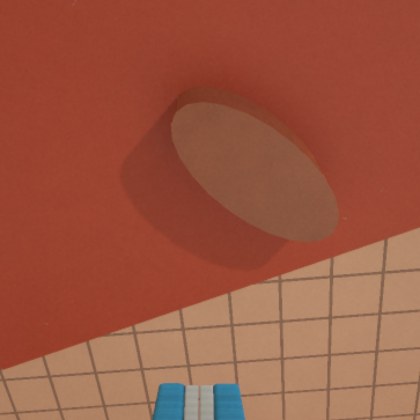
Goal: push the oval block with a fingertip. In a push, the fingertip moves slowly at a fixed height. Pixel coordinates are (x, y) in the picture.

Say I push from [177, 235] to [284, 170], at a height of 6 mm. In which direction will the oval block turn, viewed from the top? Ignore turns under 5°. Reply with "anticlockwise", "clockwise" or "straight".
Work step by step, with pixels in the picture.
In the picture, it goes mostly right.
The center of mass is at [255, 165]. Projected to the push's height, it's at [254, 158].
The push's line passes below the center of mass.
Pushing right, below the center of mass, turns it counterclockwise.
Answer: anticlockwise
